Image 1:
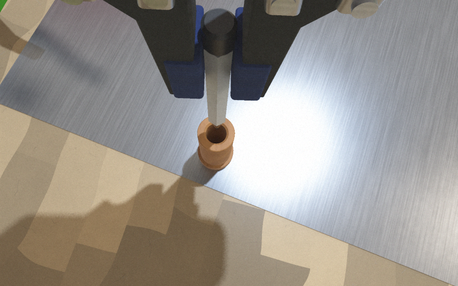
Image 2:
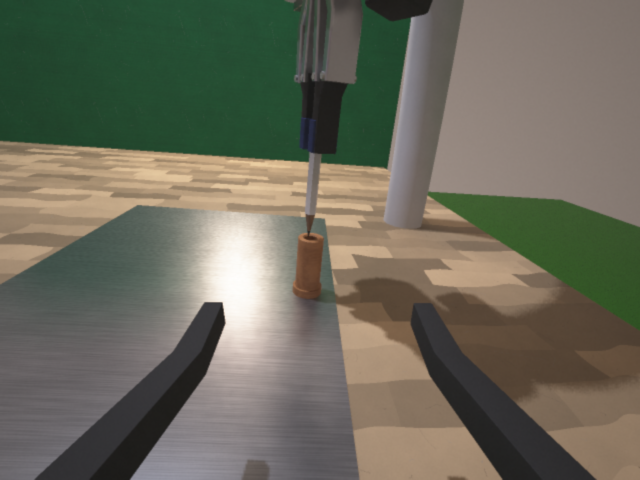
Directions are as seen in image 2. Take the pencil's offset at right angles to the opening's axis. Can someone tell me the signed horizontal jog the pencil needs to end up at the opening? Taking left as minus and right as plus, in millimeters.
+2.4 mm
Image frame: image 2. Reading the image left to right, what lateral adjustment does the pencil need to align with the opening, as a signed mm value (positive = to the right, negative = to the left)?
+2.4 mm
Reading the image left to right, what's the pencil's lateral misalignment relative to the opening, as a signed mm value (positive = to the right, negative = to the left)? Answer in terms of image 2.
-2.4 mm
